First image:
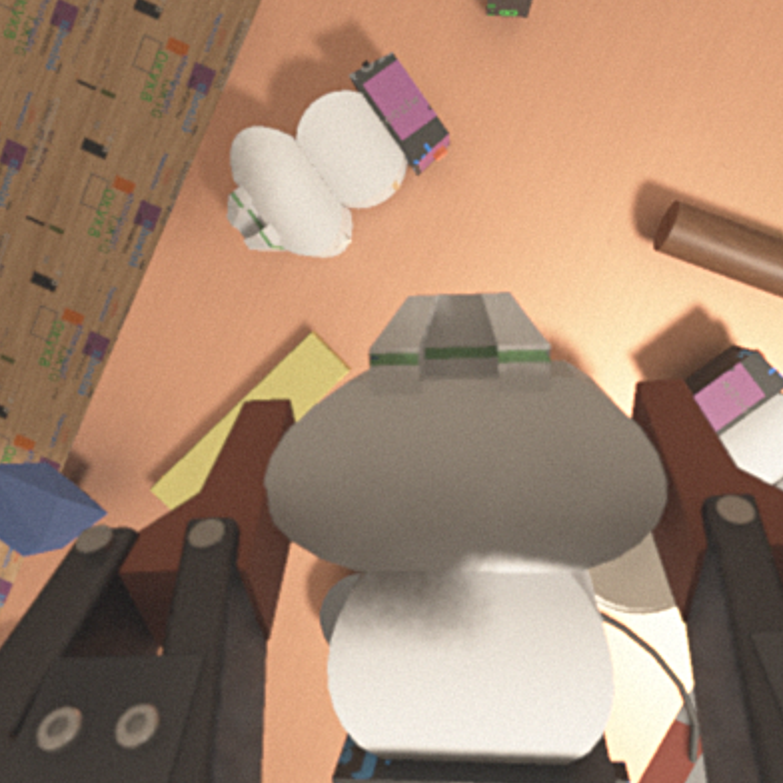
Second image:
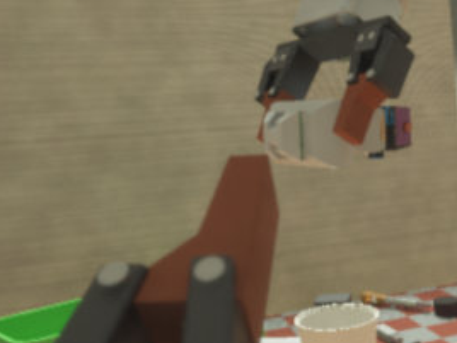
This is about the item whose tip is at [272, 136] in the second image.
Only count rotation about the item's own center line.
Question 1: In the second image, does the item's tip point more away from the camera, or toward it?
toward
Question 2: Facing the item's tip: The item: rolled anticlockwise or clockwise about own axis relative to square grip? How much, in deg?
4° clockwise
